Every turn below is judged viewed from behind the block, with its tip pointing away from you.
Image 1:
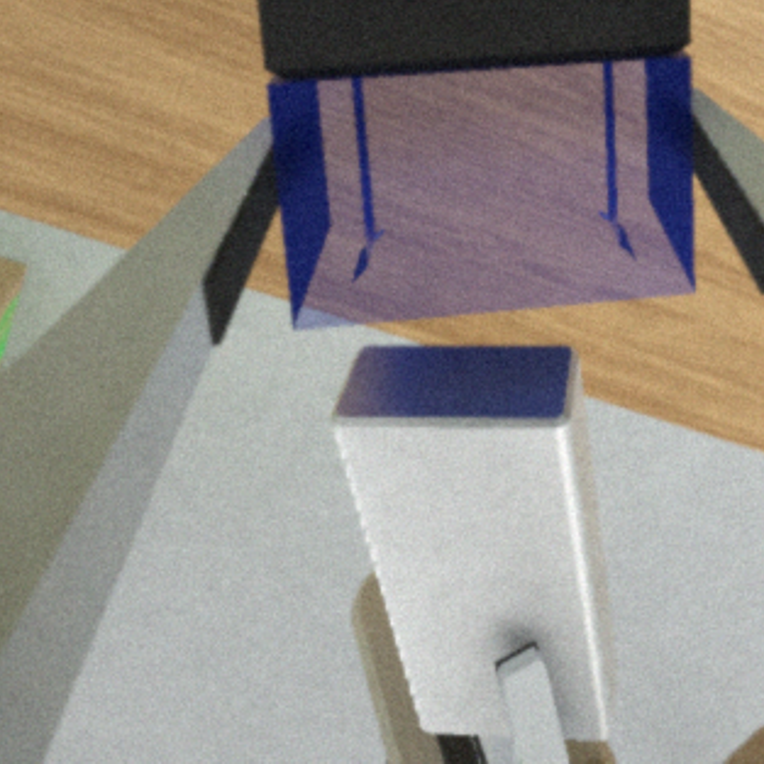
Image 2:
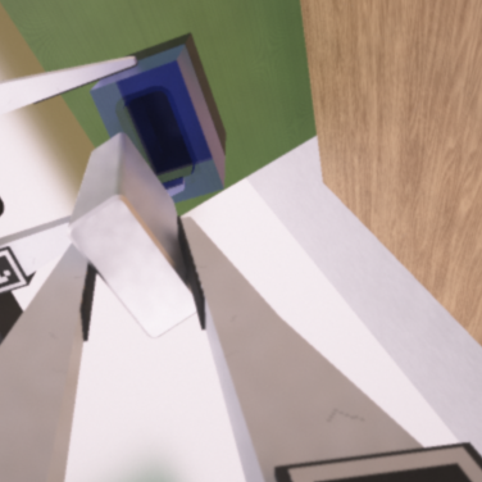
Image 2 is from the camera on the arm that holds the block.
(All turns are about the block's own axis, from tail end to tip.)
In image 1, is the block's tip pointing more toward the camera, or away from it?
Toward

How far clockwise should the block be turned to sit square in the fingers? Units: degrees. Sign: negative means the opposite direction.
31
